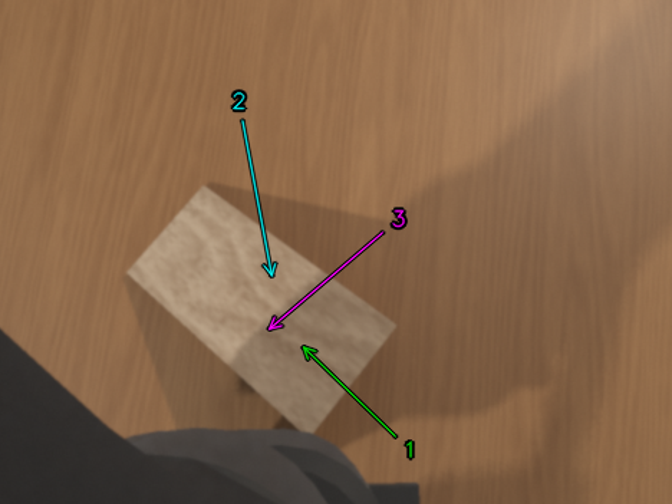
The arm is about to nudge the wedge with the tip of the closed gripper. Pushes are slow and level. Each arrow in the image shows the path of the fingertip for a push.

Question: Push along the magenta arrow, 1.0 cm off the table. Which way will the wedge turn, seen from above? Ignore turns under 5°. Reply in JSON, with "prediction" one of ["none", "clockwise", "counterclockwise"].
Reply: {"prediction": "none"}
